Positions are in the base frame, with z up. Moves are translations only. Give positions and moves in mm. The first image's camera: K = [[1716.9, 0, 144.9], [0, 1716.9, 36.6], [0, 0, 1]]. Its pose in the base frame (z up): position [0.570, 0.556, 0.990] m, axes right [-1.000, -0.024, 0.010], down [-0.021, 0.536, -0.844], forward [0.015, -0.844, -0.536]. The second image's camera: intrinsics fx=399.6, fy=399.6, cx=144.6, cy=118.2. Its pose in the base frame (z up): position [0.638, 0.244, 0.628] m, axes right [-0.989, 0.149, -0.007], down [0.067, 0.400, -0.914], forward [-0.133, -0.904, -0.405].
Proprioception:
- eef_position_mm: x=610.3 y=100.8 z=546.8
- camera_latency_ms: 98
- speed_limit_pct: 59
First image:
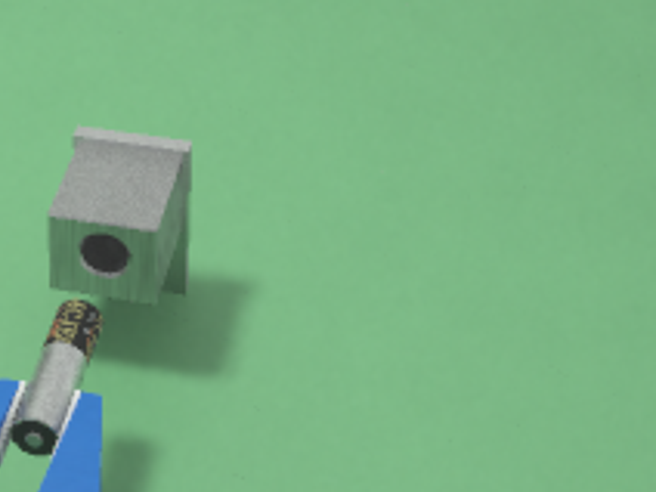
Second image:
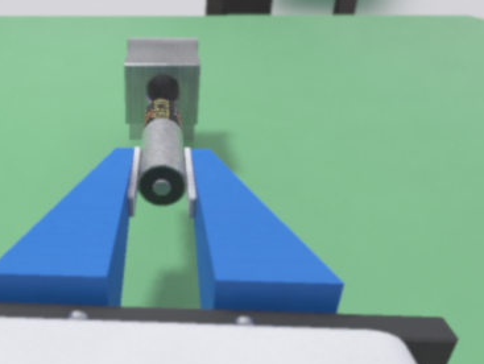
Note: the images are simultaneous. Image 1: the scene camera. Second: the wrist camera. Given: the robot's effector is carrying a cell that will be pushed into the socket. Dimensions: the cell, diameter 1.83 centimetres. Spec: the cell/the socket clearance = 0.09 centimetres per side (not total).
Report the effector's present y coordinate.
100.8
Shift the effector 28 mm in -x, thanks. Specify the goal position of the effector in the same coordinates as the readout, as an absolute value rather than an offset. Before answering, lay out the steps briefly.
Now at x=610.3 y=100.8 z=546.8
Move by x=-28.0 y=0.0 z=0.0
x: 610.3 - 28.0 = 582.3
y: 100.8 + 0.0 = 100.8
z: 546.8 + 0.0 = 546.8
Final answer: x=582.3 y=100.8 z=546.8
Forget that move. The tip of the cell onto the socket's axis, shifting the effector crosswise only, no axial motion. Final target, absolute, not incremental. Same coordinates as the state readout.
x=610.2 y=100.8 z=546.1
